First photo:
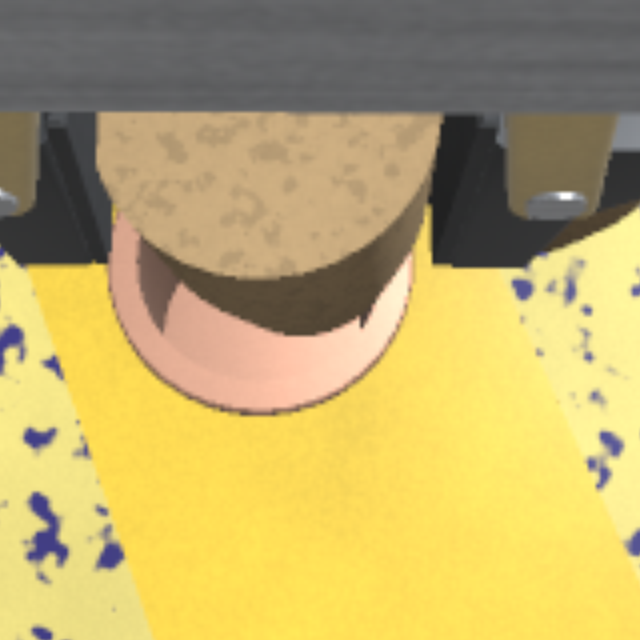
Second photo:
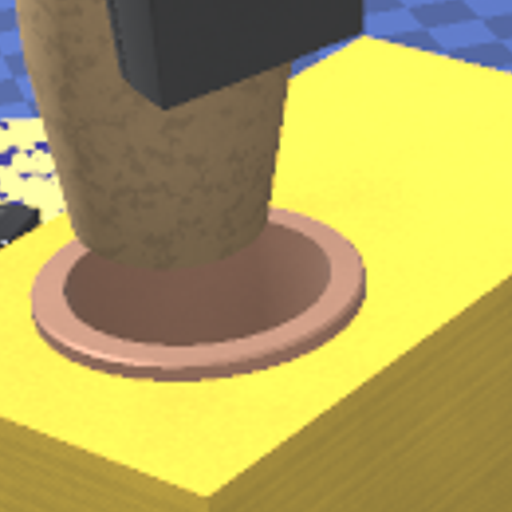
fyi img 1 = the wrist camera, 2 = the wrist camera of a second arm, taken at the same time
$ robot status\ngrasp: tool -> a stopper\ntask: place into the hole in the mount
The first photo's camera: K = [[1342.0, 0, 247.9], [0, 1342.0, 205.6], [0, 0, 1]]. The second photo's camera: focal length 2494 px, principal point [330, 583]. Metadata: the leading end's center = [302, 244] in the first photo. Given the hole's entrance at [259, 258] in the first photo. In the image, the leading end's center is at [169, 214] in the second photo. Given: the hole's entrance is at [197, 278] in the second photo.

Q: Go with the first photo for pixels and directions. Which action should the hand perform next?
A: Swing the stopper's tail end 6° right, pivoting on its leading end. Move the stopper 4.8 mm left. Then slide it straight in.
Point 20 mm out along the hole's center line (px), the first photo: [258, 208]
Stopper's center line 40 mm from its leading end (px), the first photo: [265, 115]
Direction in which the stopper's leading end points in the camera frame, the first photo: [0.12, 0.30, 0.95]
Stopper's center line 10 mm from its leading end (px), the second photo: [164, 133]
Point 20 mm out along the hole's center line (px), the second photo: [180, 107]
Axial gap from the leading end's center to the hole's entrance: 5.7 mm
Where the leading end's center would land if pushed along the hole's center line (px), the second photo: [174, 261]
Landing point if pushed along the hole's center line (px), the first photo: [301, 257]
